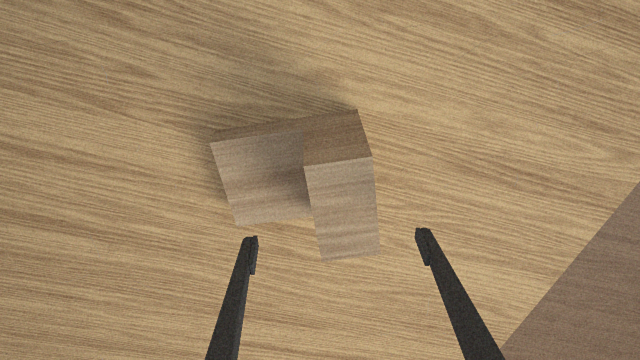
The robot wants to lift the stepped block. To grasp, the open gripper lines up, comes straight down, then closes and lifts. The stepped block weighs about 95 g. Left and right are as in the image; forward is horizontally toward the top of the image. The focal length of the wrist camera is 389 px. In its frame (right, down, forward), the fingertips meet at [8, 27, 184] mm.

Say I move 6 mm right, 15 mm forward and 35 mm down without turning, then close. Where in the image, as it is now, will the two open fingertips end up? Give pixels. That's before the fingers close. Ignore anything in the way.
[274, 175] and [414, 168]

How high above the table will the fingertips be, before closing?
35 mm

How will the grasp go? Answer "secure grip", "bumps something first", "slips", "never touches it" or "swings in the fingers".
secure grip
